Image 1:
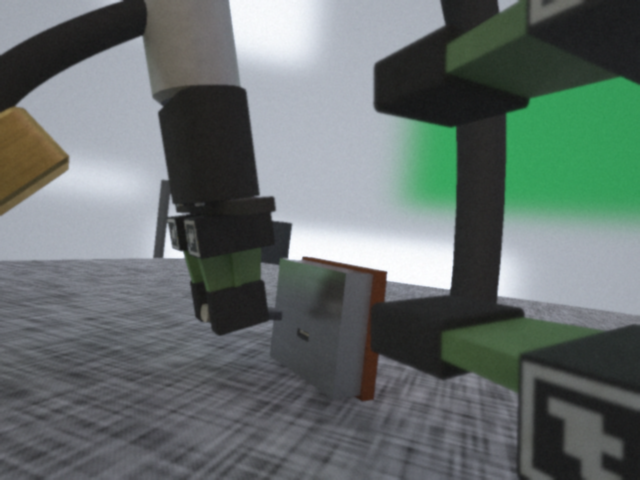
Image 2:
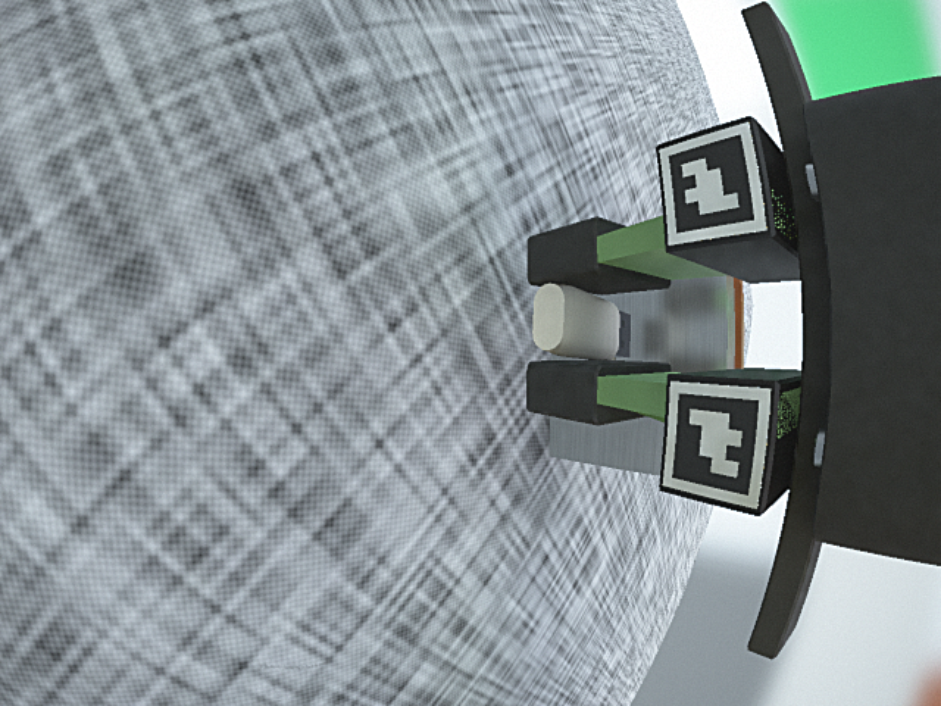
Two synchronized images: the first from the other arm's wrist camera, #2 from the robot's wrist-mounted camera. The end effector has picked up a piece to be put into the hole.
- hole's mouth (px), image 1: (302, 334)
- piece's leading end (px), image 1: (278, 313)
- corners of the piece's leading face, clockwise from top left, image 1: (274, 307), (283, 311), (282, 320), (273, 315)
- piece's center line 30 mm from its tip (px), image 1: (222, 313)
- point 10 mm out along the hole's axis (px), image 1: (286, 335)
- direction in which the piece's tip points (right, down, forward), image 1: [0.87, 0.09, 0.48]
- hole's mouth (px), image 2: (609, 367)
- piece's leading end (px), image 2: (623, 336)
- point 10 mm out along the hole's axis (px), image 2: (595, 368)
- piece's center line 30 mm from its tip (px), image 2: (570, 322)
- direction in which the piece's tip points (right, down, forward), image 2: [0.68, 0.06, 0.73]
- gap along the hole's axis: 11.0 mm
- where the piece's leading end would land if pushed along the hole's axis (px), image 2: (637, 337)
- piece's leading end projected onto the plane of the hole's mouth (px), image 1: (296, 313)
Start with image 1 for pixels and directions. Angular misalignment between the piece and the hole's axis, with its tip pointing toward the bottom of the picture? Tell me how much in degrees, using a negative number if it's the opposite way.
1
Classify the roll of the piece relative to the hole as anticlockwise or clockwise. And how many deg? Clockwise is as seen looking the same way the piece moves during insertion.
0°
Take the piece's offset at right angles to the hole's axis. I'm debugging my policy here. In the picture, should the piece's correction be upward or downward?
Downward
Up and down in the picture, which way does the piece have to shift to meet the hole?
Down
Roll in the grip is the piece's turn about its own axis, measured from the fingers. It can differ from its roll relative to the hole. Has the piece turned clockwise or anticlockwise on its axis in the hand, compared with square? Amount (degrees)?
0°
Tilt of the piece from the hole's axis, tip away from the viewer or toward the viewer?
toward
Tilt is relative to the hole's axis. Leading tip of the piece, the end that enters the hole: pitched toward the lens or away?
Toward the lens
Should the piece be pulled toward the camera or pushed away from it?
pulled
